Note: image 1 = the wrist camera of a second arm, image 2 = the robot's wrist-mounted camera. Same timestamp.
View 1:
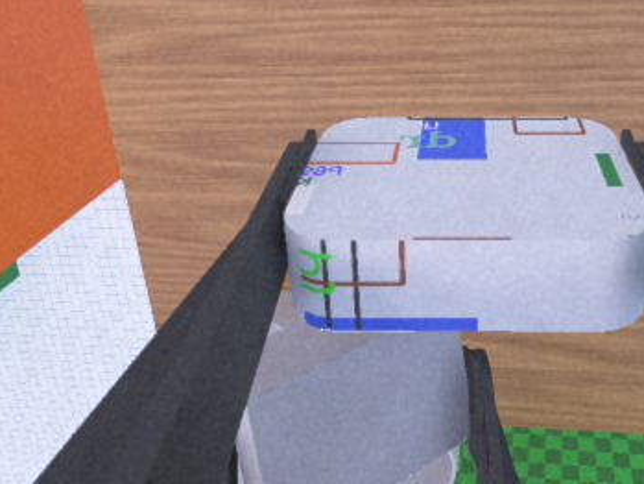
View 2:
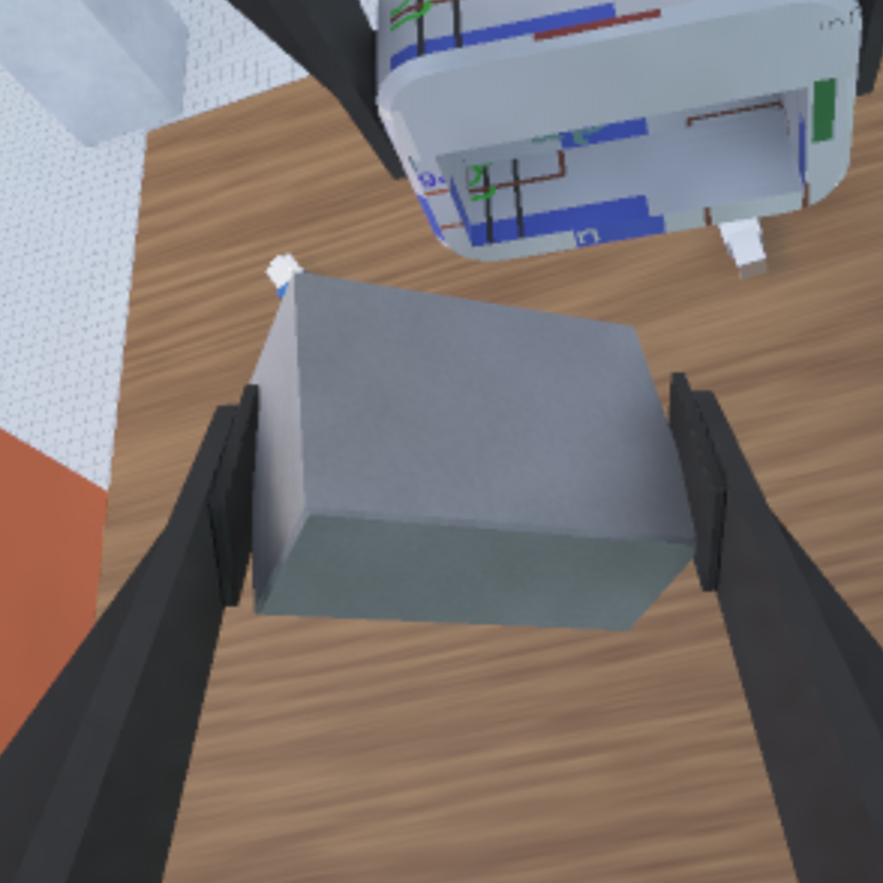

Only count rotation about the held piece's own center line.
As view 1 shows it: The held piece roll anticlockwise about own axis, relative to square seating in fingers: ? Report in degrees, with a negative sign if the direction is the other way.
+22.5
